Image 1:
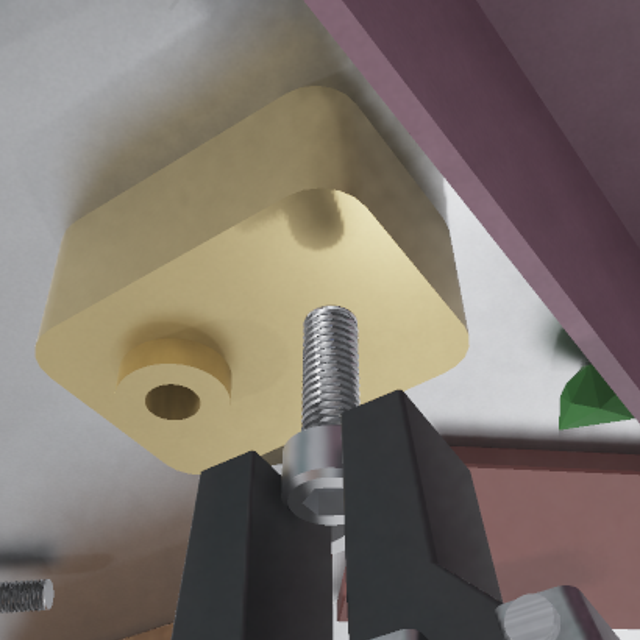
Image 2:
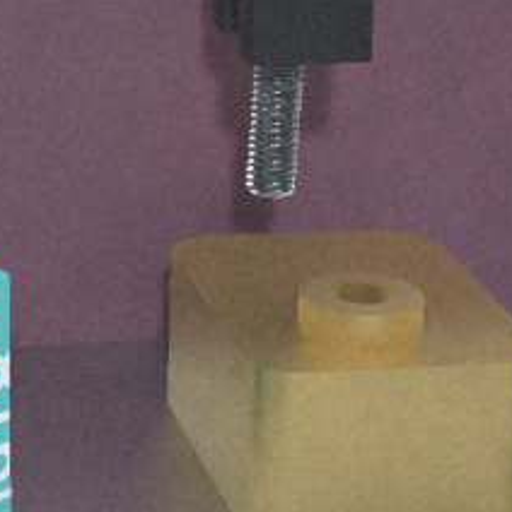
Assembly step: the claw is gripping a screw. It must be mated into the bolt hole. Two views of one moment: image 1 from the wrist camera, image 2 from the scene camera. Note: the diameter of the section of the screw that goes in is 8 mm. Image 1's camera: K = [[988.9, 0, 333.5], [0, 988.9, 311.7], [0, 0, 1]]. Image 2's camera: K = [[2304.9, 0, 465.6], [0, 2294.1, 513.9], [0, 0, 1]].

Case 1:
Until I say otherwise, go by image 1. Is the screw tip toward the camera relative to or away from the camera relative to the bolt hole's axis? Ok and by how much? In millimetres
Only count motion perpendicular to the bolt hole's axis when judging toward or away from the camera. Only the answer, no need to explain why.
25 mm toward
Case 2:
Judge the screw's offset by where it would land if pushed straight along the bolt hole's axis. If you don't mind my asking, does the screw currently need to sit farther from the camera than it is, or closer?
farther
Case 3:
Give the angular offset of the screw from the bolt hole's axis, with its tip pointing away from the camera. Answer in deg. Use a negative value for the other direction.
-2
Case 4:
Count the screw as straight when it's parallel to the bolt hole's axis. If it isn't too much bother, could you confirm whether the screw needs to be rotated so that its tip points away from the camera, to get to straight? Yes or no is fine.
Yes
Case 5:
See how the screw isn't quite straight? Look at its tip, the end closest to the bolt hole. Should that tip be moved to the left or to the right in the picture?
Left
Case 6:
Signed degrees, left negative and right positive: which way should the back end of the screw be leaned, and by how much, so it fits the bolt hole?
+2°
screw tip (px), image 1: [330, 322]
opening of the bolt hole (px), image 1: [172, 402]
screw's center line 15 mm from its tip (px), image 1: [331, 405]
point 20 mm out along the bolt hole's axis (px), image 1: [162, 505]
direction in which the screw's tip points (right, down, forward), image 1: [0.00, -0.73, 0.68]
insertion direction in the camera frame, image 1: [-0.04, -0.70, 0.71]
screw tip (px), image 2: [270, 189]
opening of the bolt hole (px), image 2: [361, 293]
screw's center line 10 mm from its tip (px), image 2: [274, 130]
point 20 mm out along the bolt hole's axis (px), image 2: [370, 165]
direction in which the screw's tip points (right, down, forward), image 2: [-0.11, 0.88, 0.45]
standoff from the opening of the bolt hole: 6 mm
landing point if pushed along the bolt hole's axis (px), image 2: [268, 223]
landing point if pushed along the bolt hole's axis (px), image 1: [329, 295]
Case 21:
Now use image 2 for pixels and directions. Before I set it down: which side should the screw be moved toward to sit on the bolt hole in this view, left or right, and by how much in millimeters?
Right, 15 millimeters
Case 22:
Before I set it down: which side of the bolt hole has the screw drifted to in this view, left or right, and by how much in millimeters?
Left, 15 millimeters
